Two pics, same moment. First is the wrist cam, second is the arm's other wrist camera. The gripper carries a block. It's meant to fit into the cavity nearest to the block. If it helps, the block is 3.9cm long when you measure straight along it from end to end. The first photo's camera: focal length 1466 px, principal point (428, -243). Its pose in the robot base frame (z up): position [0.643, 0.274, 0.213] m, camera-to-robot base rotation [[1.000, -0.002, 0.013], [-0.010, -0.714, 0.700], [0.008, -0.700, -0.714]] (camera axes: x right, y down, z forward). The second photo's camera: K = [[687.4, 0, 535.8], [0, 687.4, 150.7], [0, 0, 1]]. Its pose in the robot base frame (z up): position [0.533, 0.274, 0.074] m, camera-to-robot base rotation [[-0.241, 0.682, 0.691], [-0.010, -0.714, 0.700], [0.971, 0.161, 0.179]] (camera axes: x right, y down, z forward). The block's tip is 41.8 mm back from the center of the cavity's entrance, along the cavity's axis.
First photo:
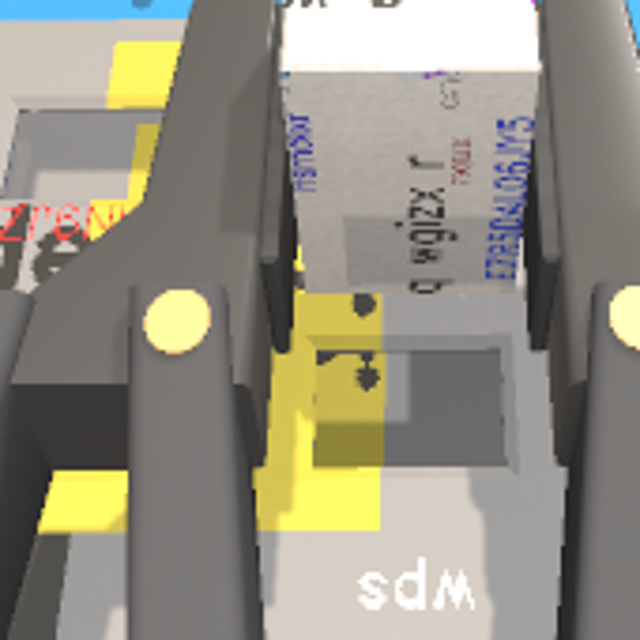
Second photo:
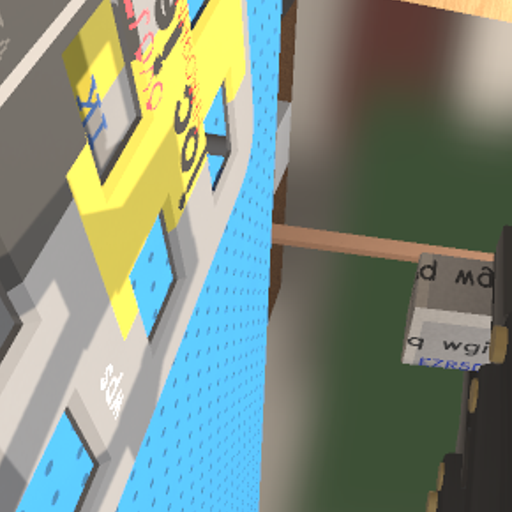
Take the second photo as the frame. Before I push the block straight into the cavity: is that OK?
Yes. It's lined up and straight, so guide it straight in.
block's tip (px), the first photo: (409, 240)
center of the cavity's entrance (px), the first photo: (408, 404)
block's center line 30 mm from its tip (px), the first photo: (409, 71)
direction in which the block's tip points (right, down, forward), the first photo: [-0.01, 0.70, 0.71]
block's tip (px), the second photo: (410, 308)
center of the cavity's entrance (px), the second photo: (161, 277)
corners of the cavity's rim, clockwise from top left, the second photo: (167, 204), (182, 279), (155, 346), (134, 274)
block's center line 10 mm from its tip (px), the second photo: (465, 315)
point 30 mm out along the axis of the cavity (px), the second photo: (343, 299)
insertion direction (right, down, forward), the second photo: [-0.97, -0.16, -0.18]
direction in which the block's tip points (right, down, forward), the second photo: [-0.97, -0.16, -0.18]
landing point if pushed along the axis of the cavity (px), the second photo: (160, 278)
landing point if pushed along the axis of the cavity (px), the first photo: (410, 405)
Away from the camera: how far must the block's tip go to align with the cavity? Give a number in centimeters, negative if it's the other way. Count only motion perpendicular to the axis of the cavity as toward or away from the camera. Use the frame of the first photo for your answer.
0.02
